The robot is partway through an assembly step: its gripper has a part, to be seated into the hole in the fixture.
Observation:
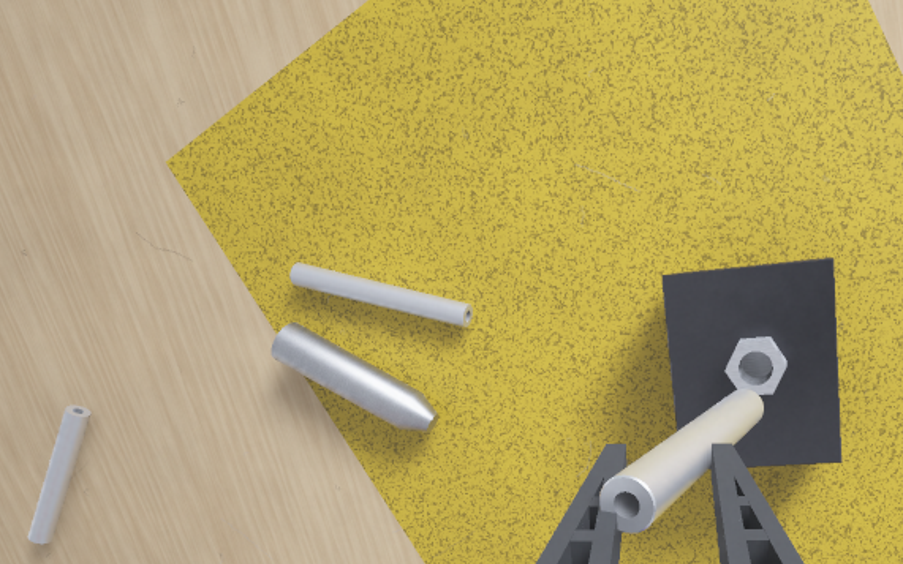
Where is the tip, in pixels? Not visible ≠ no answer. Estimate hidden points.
[744, 408]
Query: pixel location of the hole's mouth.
[755, 368]
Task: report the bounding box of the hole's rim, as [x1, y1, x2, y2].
[738, 351, 773, 385]
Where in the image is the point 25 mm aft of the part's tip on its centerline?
[720, 427]
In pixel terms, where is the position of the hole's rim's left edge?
[738, 368]
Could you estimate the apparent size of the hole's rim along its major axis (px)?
35 px
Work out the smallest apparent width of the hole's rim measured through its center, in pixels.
34 px
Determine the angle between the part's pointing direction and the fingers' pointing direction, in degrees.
22 degrees
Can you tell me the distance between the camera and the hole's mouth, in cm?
29.2 cm
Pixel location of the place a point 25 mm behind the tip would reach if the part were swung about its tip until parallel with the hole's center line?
[739, 427]
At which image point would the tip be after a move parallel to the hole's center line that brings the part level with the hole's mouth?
[755, 368]
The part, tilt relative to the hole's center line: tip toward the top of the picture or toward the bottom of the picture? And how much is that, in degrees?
up, 1 degree
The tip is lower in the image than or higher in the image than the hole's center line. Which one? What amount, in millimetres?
0.0 mm
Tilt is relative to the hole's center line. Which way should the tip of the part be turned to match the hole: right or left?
Left
